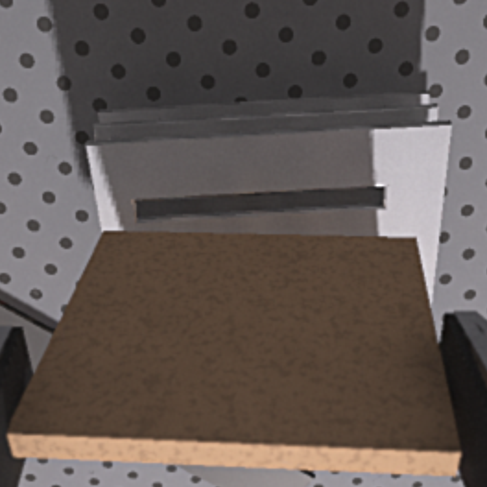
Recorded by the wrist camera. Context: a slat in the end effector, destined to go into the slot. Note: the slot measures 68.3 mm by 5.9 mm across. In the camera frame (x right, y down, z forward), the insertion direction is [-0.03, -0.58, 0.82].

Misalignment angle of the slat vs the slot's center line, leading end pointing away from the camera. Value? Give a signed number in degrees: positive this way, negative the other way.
-1

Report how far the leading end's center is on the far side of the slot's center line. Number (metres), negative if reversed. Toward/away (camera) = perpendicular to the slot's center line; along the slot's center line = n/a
-0.0110

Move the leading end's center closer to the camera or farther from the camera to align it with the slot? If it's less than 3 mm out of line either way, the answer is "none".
Farther

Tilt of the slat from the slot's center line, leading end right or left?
Right

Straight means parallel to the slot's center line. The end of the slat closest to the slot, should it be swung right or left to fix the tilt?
It should be swung left.

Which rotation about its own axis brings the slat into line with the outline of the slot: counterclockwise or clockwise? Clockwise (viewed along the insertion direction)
Counterclockwise

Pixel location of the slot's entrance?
[260, 204]

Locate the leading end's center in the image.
[257, 243]

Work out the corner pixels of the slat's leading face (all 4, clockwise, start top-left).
[103, 230], [416, 236], [413, 258], [106, 250]

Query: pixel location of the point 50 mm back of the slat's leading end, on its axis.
[237, 391]

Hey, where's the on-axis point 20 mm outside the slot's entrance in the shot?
[264, 236]

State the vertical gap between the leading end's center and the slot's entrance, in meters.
0.0448 m

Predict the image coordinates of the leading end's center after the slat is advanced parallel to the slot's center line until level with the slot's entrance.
[249, 166]

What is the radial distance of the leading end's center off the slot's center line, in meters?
0.0111 m
